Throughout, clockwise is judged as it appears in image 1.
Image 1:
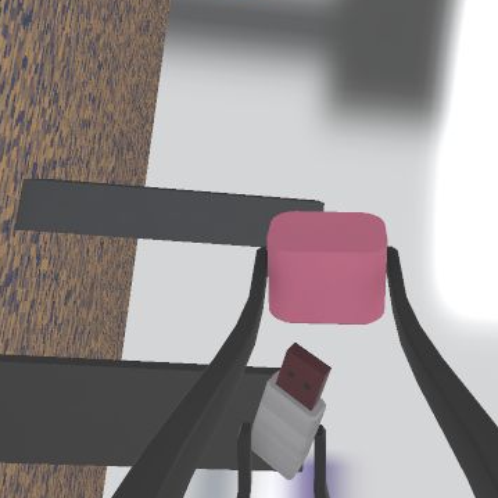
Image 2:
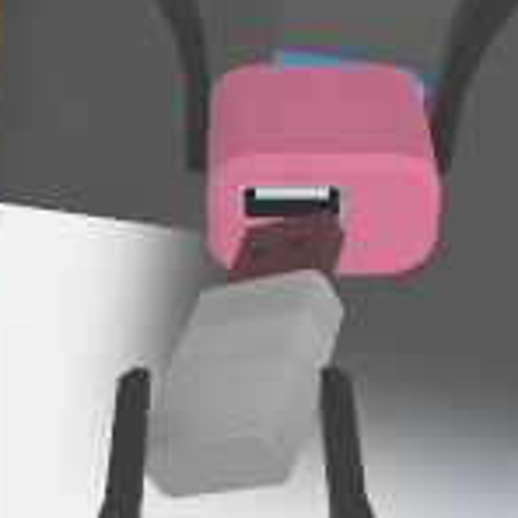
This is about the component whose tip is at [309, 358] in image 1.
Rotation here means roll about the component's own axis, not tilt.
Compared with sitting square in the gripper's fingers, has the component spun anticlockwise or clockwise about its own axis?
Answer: clockwise
